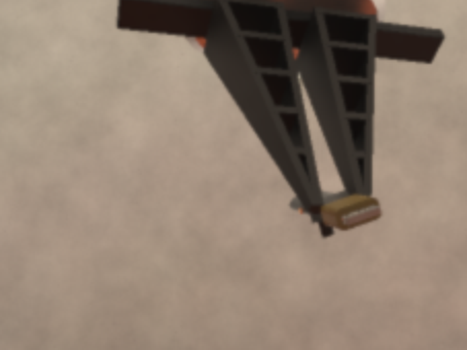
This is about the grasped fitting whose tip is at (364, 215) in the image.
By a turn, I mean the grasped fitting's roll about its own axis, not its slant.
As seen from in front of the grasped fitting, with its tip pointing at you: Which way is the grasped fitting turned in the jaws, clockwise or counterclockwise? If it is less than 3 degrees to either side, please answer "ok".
counterclockwise
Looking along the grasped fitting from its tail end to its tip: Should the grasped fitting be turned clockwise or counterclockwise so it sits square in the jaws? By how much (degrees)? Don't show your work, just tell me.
counterclockwise, 21 degrees
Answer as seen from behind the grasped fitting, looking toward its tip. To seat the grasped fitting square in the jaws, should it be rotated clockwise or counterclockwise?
counterclockwise
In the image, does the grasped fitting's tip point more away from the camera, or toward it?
toward
